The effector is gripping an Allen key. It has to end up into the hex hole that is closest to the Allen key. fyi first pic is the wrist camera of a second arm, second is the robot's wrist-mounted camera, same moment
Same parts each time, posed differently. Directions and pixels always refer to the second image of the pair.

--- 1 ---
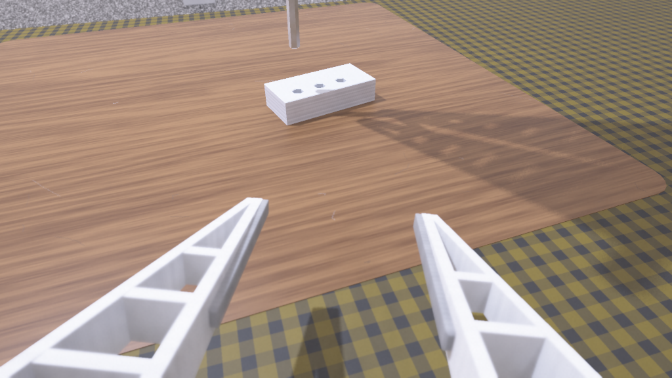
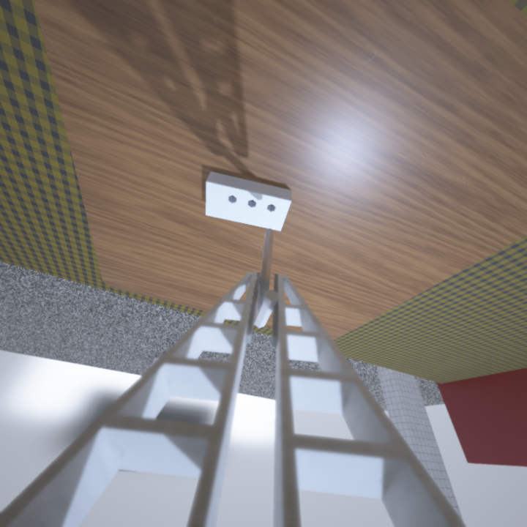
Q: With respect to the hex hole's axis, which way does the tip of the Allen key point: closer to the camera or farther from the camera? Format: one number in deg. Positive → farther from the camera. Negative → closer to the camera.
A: 0

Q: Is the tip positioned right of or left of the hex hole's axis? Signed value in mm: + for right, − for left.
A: 0.2

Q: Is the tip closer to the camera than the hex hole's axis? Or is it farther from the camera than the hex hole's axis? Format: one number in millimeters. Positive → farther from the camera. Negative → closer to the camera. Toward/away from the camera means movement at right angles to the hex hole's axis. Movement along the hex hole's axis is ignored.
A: 0.1

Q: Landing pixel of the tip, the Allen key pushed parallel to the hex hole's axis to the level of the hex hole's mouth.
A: [271, 208]

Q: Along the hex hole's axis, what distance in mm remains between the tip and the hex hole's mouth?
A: 22.9 mm

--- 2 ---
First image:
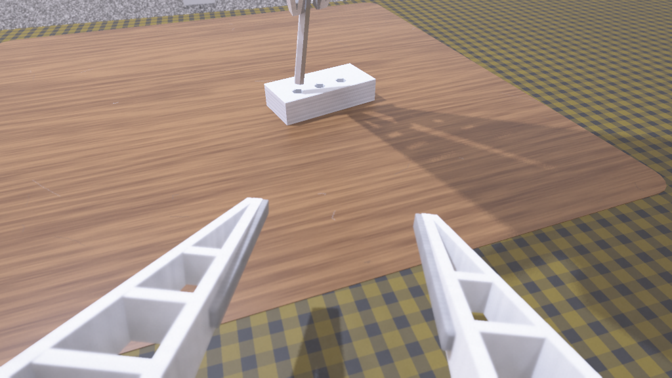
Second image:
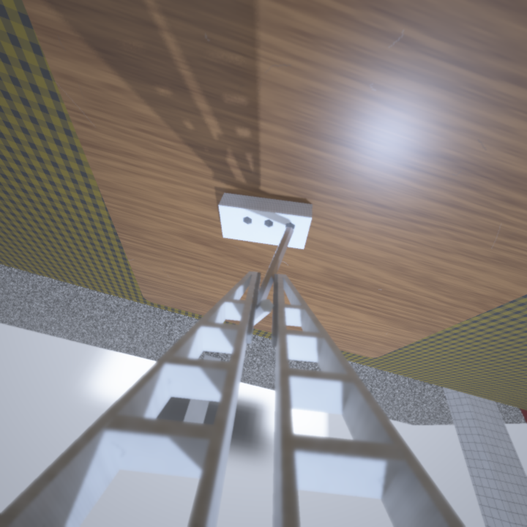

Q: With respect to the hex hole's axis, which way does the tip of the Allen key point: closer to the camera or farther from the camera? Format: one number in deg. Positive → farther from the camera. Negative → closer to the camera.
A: -4

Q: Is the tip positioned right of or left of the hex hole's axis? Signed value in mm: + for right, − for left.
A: 0.1

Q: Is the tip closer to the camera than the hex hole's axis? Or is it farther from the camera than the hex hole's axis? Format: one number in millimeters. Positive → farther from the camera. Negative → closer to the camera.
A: -1.7

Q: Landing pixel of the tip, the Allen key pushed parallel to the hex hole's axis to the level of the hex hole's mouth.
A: [290, 224]

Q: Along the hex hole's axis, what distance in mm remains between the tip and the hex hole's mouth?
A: 4.6 mm
